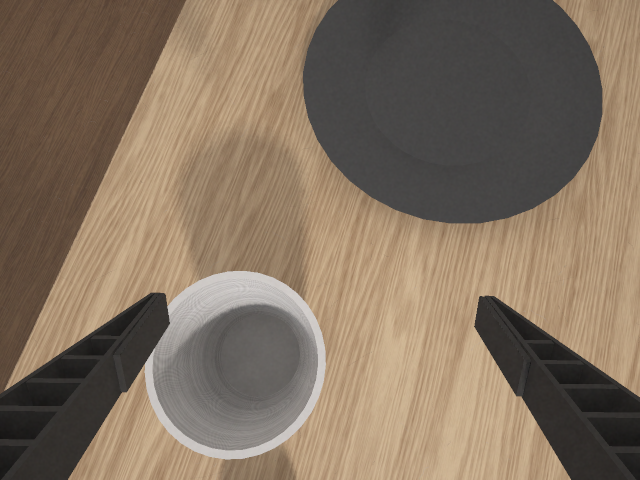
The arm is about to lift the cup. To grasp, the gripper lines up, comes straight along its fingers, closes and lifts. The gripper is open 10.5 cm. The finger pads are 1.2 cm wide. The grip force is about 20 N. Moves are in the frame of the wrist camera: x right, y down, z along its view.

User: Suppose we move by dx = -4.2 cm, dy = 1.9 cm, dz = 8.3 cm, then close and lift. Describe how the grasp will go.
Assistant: It's held firmly, and lifts cleanly.

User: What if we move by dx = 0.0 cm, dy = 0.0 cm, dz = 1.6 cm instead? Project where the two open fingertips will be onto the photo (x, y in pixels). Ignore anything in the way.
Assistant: (183, 301) and (460, 303)

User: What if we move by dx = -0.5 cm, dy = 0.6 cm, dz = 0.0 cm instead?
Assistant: (153, 326) and (461, 329)

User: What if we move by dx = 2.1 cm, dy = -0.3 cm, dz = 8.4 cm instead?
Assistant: (264, 277) and (457, 279)

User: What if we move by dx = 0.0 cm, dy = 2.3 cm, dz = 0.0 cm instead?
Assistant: (168, 375) and (476, 378)

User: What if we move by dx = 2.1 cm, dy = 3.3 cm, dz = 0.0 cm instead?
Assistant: (230, 404) and (538, 408)

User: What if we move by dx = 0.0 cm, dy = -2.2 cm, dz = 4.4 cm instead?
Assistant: (204, 243) and (438, 245)

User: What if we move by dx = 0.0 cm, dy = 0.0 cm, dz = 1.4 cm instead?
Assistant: (181, 302) and (462, 305)
